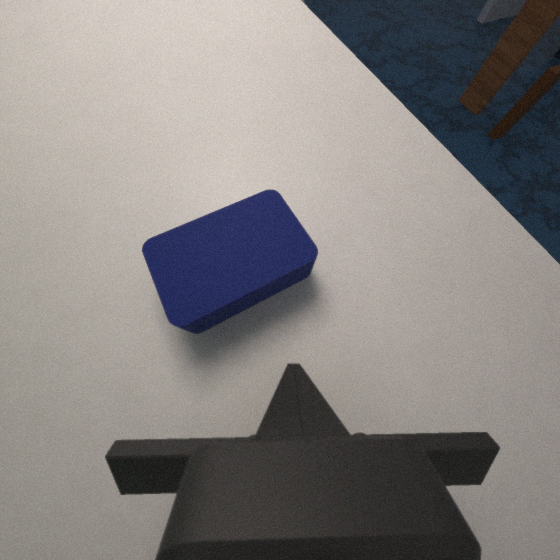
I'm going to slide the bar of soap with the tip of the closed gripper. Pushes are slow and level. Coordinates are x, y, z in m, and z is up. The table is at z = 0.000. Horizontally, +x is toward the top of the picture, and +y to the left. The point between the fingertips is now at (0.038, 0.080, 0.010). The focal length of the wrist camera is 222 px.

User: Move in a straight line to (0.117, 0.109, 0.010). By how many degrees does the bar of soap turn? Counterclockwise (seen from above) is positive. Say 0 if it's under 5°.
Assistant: 29
